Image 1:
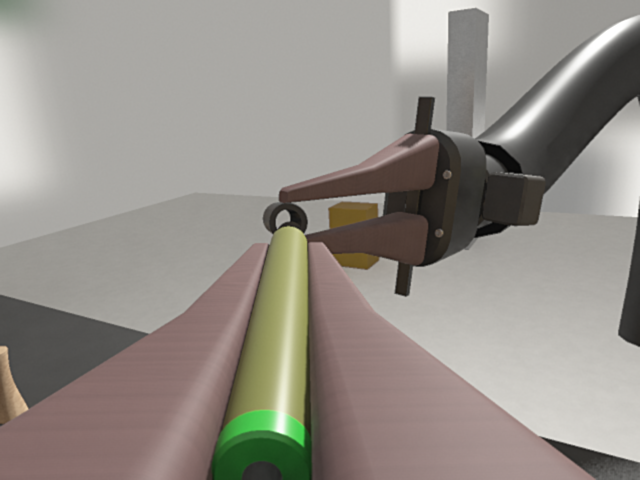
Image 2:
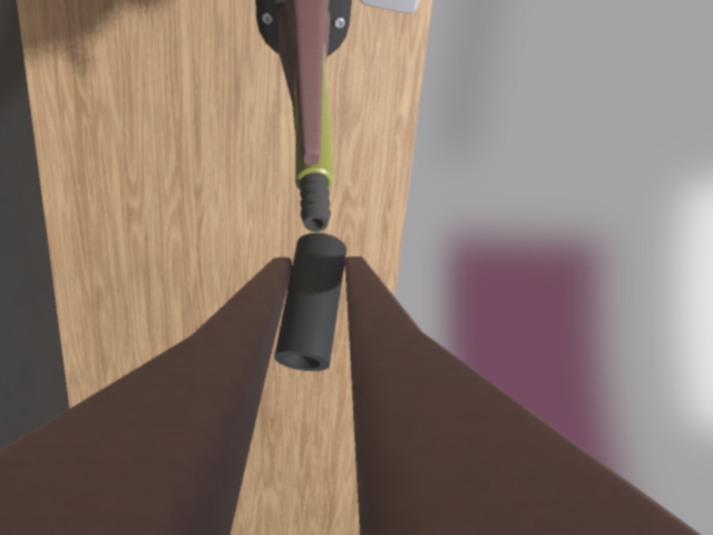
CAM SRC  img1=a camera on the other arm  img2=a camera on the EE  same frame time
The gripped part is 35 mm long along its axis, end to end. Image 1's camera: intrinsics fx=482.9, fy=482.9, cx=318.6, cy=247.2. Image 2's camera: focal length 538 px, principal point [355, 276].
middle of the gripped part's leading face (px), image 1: [288, 222]
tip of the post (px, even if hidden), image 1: [290, 231]
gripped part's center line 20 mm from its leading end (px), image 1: [282, 220]
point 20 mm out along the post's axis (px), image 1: [291, 219]
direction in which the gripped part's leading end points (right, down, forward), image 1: [0.18, 0.10, -0.98]
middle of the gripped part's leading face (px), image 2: [322, 246]
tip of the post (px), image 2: [315, 223]
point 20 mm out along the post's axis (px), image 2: [317, 278]
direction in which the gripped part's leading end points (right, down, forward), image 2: [0.12, -0.87, 0.47]
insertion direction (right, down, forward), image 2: [-0.07, -0.80, 0.59]
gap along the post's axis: 8 mm
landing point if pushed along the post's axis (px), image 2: [321, 225]
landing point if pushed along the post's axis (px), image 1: [288, 227]
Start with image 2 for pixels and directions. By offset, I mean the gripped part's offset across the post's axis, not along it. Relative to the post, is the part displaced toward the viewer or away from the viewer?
Away from the viewer
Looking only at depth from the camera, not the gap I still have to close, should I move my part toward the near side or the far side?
Toward the near side.
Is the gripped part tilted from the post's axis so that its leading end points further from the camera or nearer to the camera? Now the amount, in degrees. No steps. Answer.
nearer, 8°
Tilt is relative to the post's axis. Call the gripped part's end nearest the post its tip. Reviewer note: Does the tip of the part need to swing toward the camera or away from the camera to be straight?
The tip needs to swing 8° away from the camera.
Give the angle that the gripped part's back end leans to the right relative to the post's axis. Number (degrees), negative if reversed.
-10
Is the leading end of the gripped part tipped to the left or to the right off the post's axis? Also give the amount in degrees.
right, 10°
